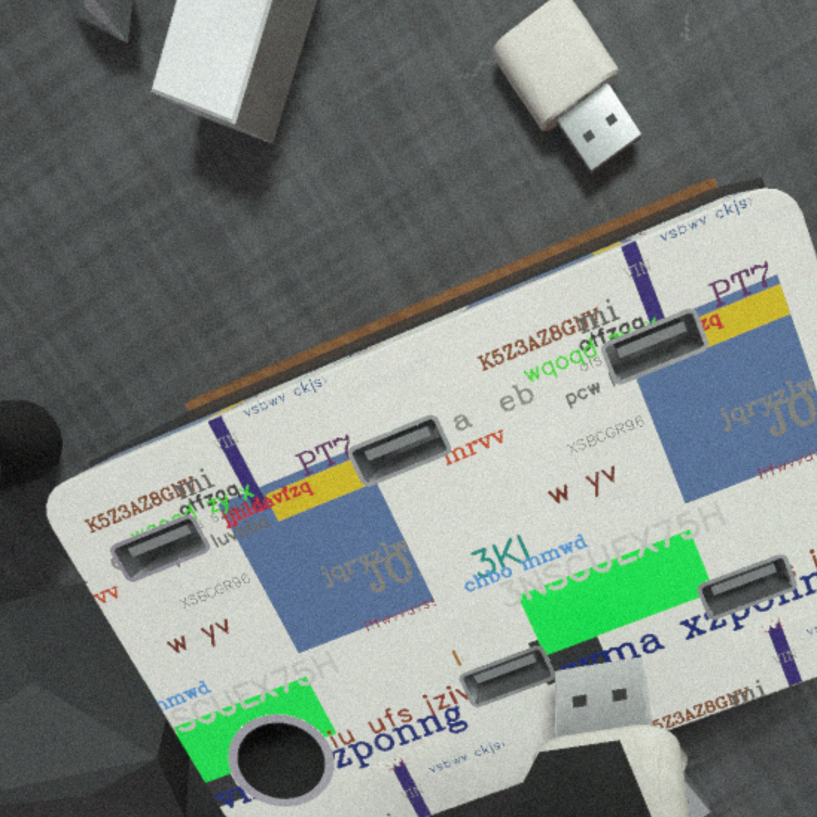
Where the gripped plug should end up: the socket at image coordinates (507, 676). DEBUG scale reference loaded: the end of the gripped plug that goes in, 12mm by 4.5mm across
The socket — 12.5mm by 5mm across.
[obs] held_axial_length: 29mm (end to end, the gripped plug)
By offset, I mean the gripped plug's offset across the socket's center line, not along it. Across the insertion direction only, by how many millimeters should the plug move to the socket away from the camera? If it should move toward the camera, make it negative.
+5.6 mm

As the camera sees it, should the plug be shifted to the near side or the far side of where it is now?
the far side

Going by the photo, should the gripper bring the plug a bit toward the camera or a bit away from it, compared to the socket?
A bit away from the camera, 5.6 mm.

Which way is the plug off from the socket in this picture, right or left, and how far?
Right, 13.4 mm

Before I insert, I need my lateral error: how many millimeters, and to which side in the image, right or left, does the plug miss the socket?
13.4 mm, right

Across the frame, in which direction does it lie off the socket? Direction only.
right

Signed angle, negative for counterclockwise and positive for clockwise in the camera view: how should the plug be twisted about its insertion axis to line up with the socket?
-8°

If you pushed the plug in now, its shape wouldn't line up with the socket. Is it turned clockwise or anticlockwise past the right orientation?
It's turned clockwise past it.

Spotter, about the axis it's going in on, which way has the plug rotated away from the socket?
Clockwise

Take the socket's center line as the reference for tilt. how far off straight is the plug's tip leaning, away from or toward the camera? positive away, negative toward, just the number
-21°

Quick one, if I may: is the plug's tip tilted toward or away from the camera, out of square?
Toward
